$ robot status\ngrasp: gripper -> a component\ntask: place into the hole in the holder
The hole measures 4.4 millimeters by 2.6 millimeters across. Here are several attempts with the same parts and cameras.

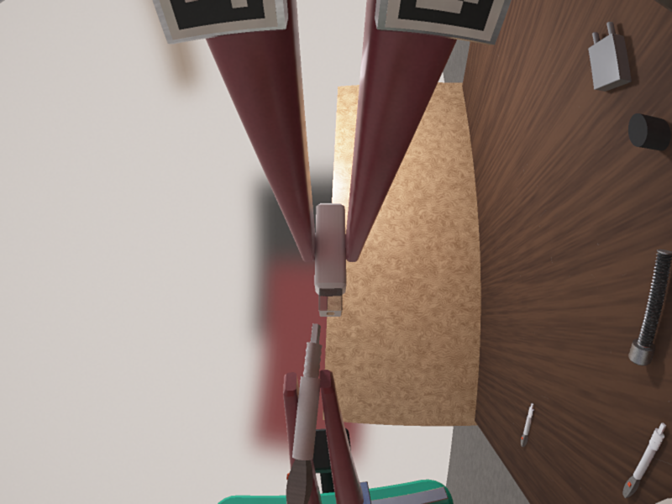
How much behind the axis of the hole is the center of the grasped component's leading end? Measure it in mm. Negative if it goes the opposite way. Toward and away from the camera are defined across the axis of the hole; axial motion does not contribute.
-1

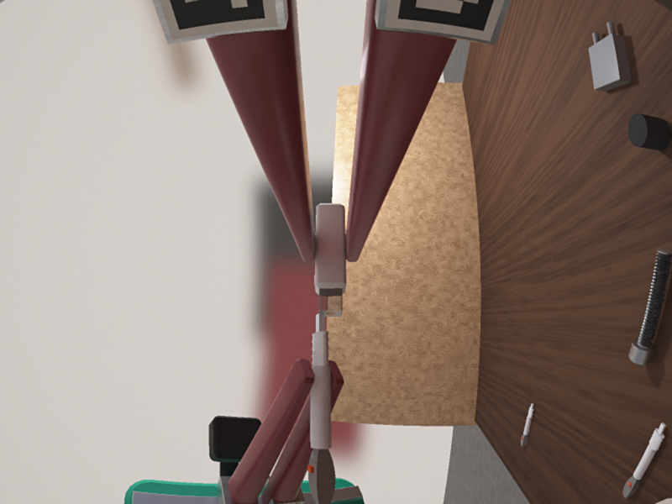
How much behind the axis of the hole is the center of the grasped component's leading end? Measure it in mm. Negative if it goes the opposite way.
0
